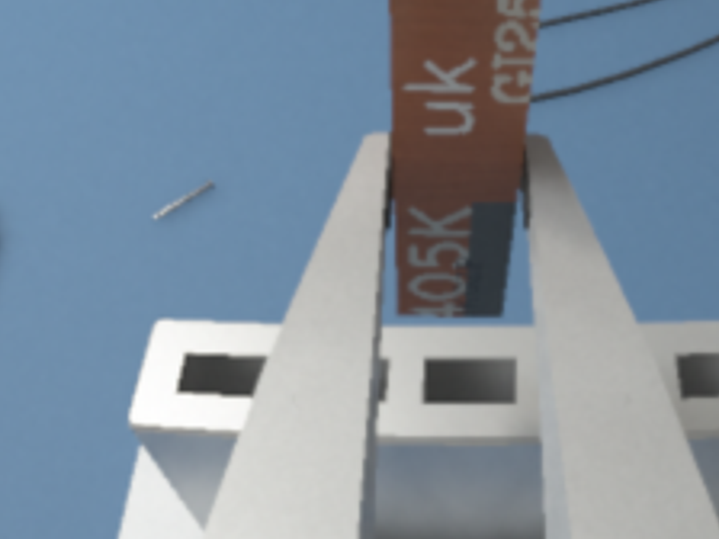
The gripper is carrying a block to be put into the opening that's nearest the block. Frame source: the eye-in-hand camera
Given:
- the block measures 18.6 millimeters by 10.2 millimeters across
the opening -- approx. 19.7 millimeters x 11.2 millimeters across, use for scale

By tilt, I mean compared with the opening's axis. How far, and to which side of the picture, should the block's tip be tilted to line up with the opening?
4° to the right

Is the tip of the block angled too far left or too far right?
Too far left

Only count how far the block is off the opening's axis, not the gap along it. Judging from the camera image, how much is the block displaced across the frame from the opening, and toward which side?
2.9 mm toward the left

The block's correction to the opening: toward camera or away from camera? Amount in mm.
Away from camera, 1.3 mm.
